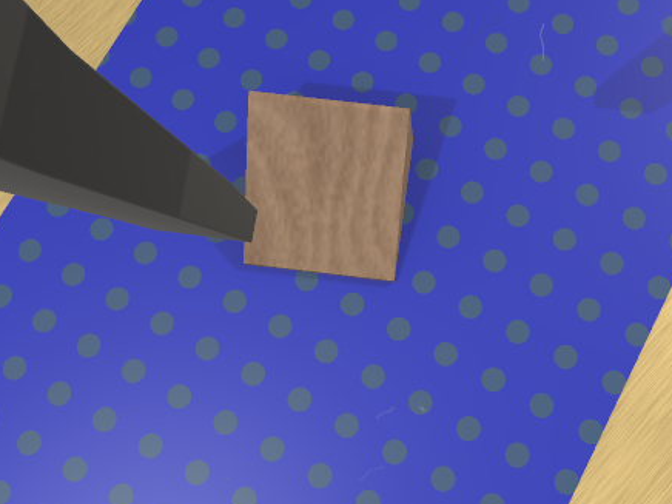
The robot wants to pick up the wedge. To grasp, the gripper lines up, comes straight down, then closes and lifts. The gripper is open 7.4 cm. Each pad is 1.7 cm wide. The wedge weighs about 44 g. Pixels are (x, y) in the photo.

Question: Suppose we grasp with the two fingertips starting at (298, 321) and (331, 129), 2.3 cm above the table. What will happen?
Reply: A finger hits the wedge on the way in.
